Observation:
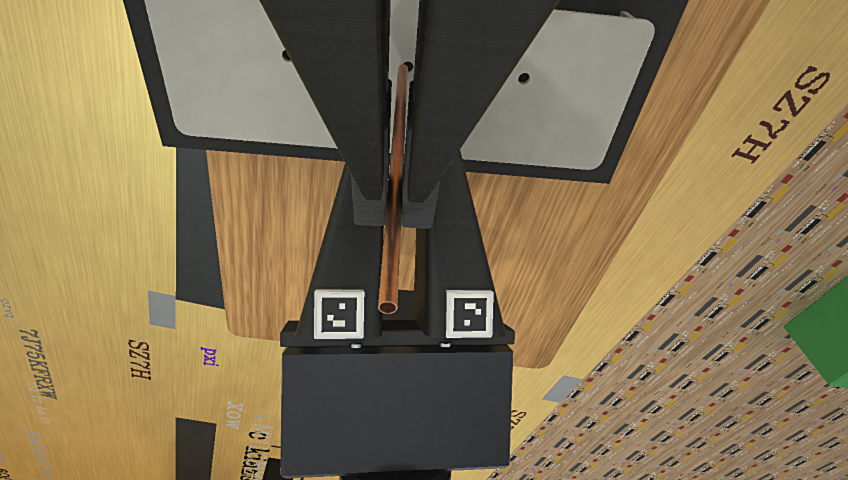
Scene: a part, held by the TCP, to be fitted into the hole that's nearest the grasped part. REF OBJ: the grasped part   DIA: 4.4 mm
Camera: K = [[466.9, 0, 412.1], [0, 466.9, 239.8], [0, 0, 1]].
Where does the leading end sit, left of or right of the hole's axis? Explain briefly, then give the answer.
Leading end at (402, 69), hole at (407, 67)
Gap along the axis ≈ 3.6 mm
Pushed straight in, it lands at (403, 66)
Its miss has a component of 4.9 px left
Scale that way ≈ 2.23 px/mm
Offset = 4.9 / 2.23 = 2.2 mm
So: left
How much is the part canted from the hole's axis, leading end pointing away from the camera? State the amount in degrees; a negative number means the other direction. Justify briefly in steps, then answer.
If it were straight, the part would be seen about 20° from end-on
It's seen about 23° from end-on
Its back end leans 23 - 20 = 3° away from the camera, so its leading end points towards the camera
So: -3
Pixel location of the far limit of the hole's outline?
(407, 73)
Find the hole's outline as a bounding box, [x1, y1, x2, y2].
[401, 61, 413, 73]
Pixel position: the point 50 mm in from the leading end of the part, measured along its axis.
(399, 125)
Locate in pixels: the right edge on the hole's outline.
(413, 67)
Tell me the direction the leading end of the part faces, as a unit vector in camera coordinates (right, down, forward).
[0.01, -0.68, 0.74]
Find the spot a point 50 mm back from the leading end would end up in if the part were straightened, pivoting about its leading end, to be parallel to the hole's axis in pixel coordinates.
(400, 118)
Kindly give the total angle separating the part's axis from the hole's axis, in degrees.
3°
